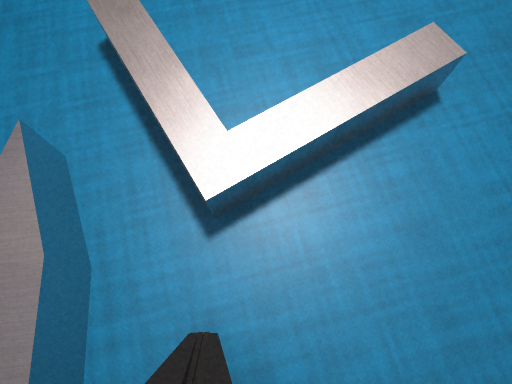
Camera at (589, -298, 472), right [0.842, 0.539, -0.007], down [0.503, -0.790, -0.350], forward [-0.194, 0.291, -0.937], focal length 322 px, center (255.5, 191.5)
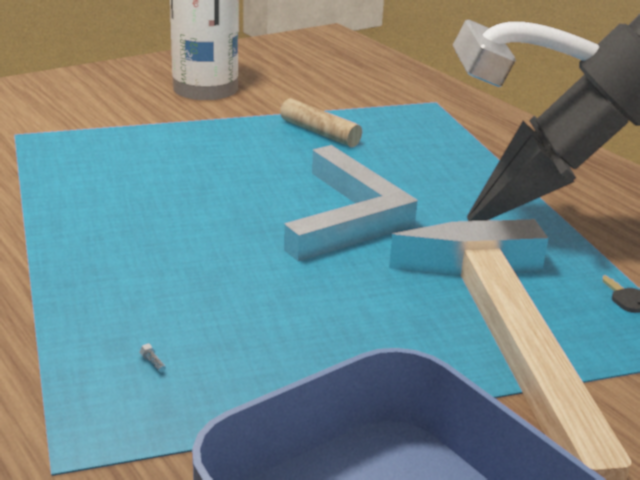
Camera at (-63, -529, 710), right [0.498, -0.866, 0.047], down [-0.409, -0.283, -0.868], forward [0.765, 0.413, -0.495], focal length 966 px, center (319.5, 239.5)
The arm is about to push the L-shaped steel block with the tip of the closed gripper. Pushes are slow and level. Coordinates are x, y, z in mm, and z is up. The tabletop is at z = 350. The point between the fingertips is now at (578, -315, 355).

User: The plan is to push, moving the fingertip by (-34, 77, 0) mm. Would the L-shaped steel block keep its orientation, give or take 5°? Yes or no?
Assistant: No

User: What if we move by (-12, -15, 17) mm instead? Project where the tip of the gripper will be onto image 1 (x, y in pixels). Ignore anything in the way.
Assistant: (128, 369)

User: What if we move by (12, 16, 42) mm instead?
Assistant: (263, 321)

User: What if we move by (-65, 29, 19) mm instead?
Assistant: (91, 153)
